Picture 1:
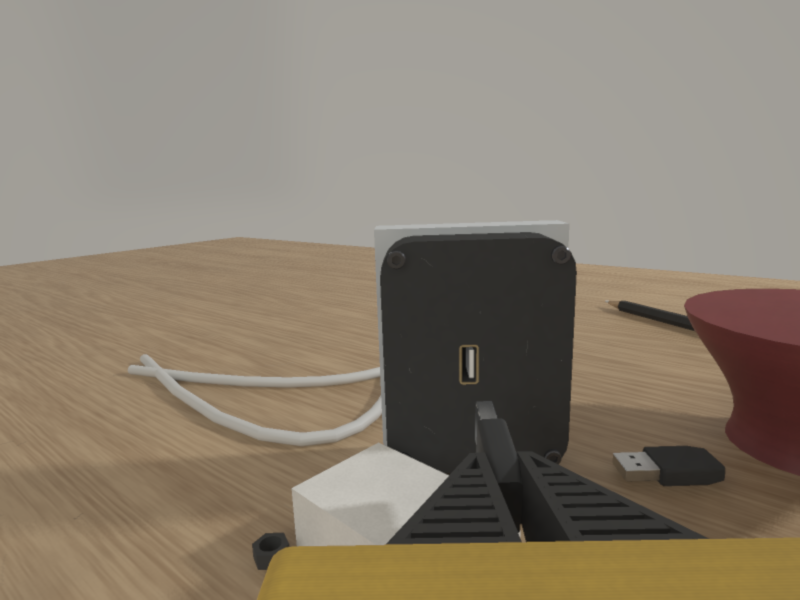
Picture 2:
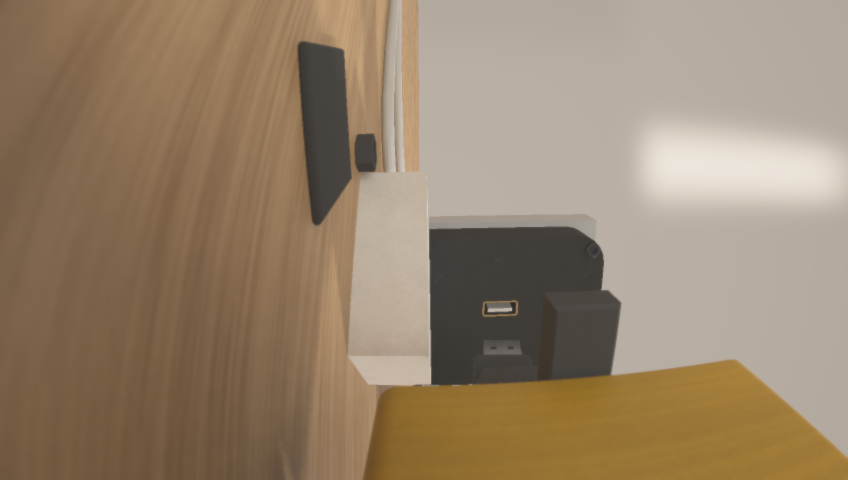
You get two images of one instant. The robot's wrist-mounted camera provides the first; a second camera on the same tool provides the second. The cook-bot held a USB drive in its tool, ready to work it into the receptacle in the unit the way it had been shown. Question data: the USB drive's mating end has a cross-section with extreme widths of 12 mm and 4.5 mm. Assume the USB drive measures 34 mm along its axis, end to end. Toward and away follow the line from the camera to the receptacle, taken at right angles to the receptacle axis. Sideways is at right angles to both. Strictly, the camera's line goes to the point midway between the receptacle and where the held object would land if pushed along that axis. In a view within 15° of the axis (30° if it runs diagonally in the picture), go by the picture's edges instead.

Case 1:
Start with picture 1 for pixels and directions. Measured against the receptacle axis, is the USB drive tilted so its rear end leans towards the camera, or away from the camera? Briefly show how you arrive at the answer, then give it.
Leading end at [483, 419]
30 mm back along its center line: [504, 496]
If it were straight, that would be at [502, 482]
The difference has a component of 13.8 px away from the camera
At about 4.06 px/mm, that's 13.8 / 4.06 = 3.4 mm
Its rear end leans asin(3.4 / 30) = 7° that way, so its leading end points towards the camera
Answer: away
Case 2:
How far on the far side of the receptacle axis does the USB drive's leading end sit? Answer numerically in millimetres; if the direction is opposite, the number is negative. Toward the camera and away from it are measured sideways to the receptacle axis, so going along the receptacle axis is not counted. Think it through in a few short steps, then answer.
Picture 1: leading end at [483, 419], receptacle at [469, 364]
Picture 2: leading end at [501, 346], receptacle at [500, 308]
Let g be the gap along the axis, d the offset away from picture 1's camera, and s the offset to the right in picture 1
s ≈ -1.0 mm
In picture 1 it looks 15.4 mm out along the axis: 0.37 g + 0.93 d + 0.01 s = 15.4
In picture 2 it looks 11.5 mm out along the axis: 0.4 g - 0.07 d + 0.91 s = 11.5
Solving: g = 31.7 mm, d = 4.0 mm
Answer: +4.0
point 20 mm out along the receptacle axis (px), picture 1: [476, 388]
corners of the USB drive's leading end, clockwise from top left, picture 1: [475, 400], [491, 400], [490, 438], [474, 438]
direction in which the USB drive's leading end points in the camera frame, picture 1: [0.00, -0.34, 0.94]
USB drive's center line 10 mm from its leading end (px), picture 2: [502, 361]
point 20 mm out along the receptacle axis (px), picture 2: [508, 330]
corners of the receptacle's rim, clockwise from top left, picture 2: [484, 303], [516, 301], [515, 314], [484, 315]
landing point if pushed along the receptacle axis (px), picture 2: [489, 309]
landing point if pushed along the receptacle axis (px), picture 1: [469, 376]
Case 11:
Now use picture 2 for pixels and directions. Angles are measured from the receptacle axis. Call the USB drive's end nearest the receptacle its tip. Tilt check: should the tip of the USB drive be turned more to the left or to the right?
left
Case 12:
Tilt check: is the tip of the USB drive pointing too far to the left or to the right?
right
